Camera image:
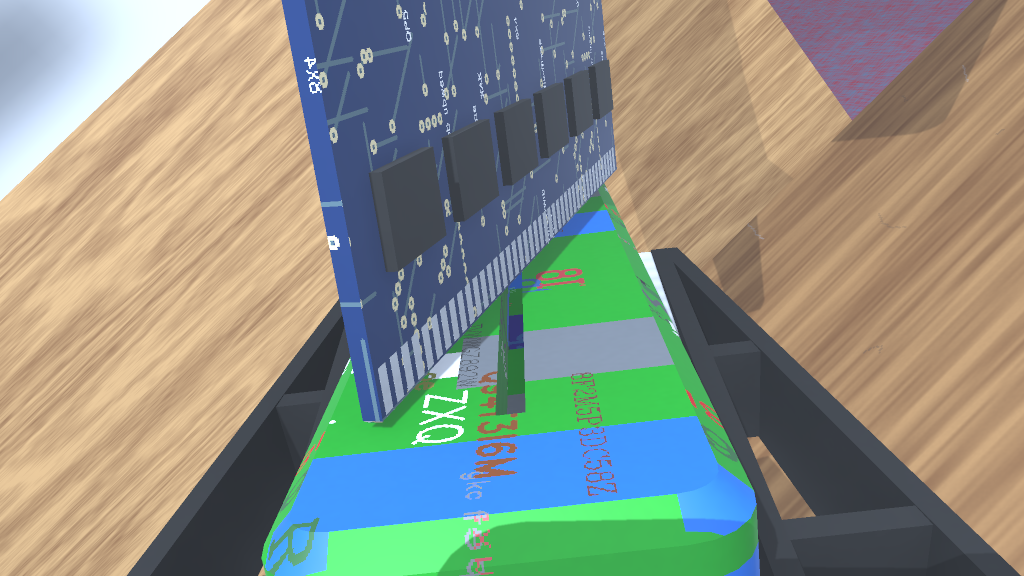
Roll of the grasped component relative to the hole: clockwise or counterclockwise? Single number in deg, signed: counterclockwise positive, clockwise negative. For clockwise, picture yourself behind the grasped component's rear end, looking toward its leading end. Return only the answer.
-17

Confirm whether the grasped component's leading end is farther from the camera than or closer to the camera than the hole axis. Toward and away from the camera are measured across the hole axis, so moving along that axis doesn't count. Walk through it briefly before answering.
Leading end at [537, 249], hole at [512, 252]
Gap along the axis ≈ 0.8 mm
Pushed straight in, it lands at [538, 256]
Its miss has a component of 7.0 px closer to the camera
Scale that way ≈ 2.29 px/mm
Offset = 7.0 / 2.29 = 3.1 mm
So: Closer
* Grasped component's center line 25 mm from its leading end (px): [510, 25]
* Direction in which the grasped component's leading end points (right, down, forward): [0.13, 0.95, 0.30]
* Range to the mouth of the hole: 10.8 cm
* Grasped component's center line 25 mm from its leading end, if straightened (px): [510, 25]
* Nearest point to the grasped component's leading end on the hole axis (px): [511, 246]
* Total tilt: 0°
